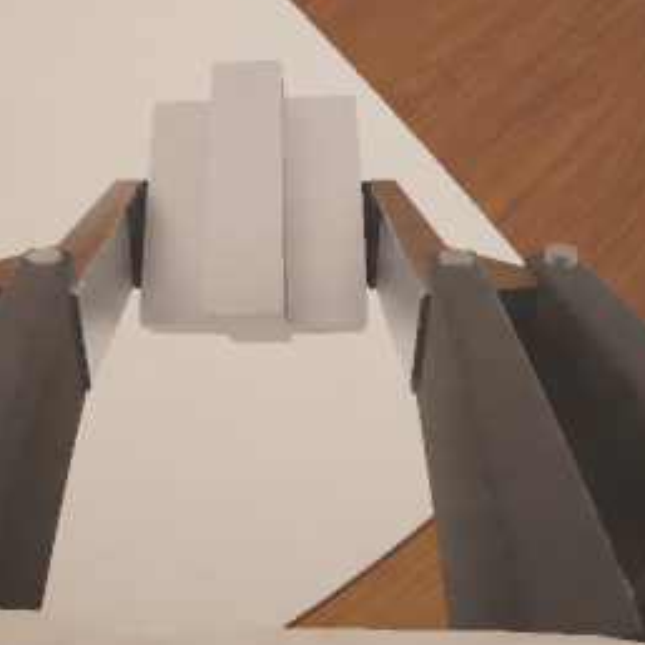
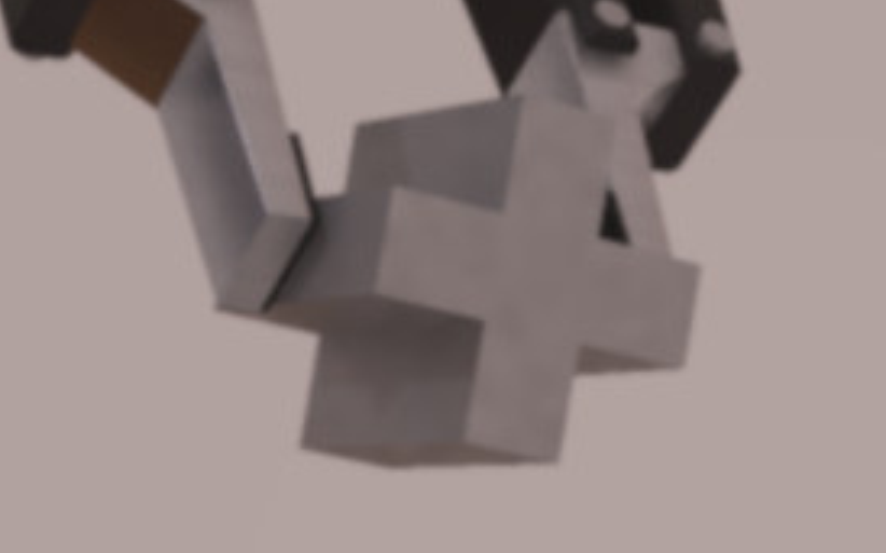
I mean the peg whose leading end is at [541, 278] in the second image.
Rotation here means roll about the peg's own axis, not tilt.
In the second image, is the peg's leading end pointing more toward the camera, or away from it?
Toward

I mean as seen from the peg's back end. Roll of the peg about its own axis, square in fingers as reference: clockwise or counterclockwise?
Counterclockwise

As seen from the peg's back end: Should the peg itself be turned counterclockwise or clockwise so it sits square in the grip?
Clockwise
